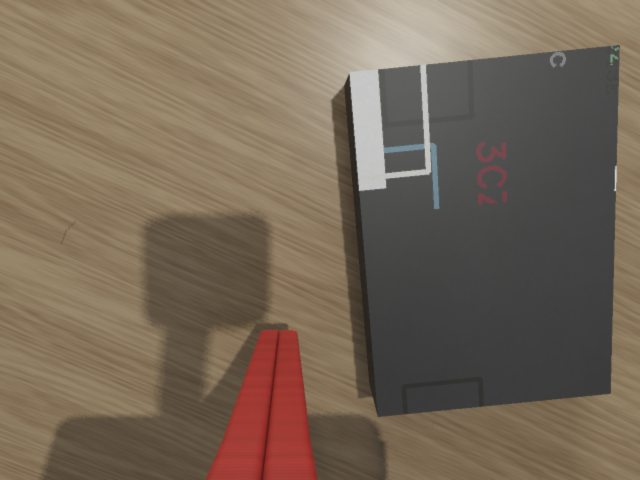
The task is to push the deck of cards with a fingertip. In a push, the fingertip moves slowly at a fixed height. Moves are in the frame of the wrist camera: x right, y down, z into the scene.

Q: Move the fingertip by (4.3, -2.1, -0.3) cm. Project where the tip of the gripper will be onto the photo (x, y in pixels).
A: (427, 268)

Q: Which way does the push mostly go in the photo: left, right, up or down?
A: right

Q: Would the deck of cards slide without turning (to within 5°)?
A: Yes

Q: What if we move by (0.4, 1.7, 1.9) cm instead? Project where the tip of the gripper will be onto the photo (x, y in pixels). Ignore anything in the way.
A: (296, 374)

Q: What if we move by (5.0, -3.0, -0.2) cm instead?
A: (448, 236)

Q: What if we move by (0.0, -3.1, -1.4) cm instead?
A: (274, 231)

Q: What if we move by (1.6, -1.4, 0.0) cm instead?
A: (334, 290)

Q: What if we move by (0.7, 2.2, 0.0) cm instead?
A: (301, 411)
